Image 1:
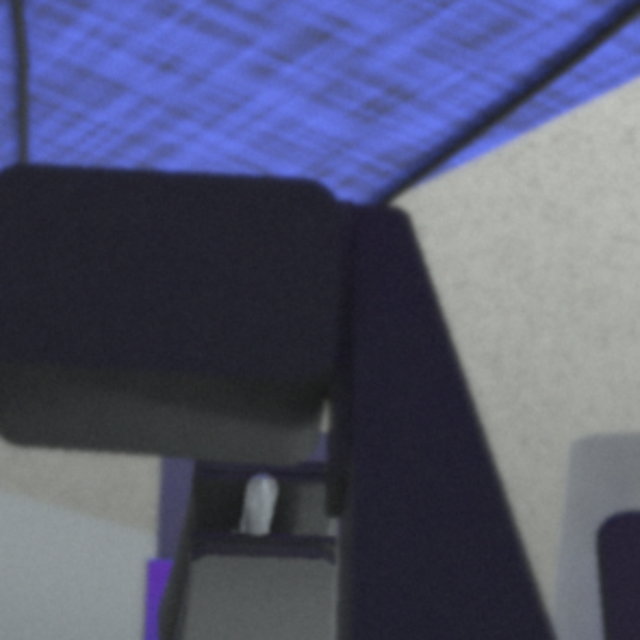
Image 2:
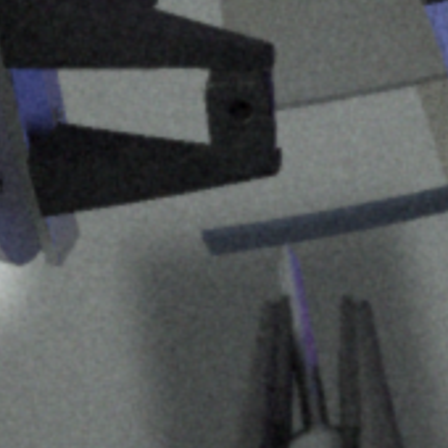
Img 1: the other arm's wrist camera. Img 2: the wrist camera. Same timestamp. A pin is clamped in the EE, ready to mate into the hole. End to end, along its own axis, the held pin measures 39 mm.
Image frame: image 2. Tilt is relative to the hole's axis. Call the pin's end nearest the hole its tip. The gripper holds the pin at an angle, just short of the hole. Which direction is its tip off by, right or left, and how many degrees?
Left, 6.0 degrees

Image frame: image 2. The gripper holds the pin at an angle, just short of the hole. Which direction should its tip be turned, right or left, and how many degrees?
Right, 6.0 degrees

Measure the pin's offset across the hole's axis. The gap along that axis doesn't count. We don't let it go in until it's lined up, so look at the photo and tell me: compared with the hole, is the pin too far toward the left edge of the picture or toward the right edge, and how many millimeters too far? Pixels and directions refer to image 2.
Toward the right edge, 10.4 mm

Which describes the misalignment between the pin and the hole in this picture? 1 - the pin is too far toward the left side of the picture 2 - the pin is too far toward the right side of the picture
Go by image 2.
2

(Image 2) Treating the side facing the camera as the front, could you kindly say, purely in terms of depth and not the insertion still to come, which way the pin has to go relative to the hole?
Toward the back

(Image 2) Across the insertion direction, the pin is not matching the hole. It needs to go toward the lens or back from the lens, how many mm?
Back from the lens, 5.4 mm.
